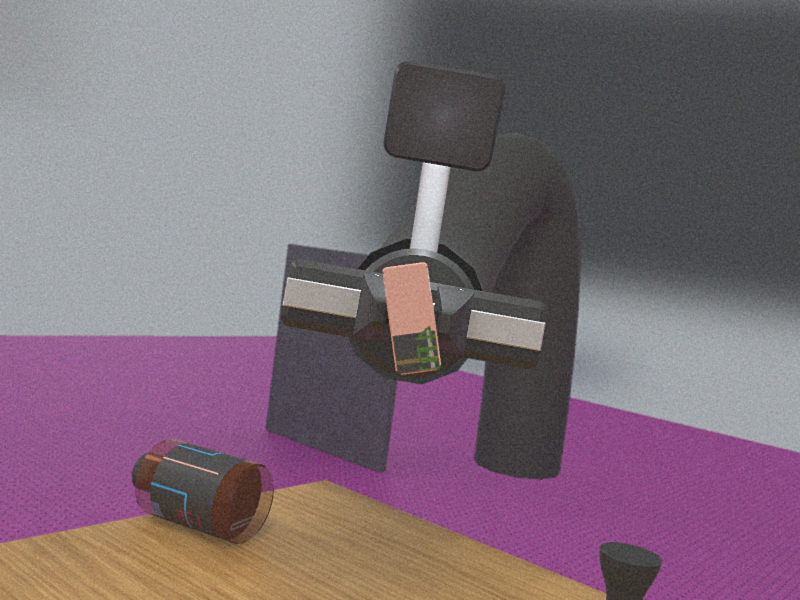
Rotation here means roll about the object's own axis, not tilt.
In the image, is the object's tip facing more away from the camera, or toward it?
toward
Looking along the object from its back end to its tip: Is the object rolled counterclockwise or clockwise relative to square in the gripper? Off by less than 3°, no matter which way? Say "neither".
clockwise
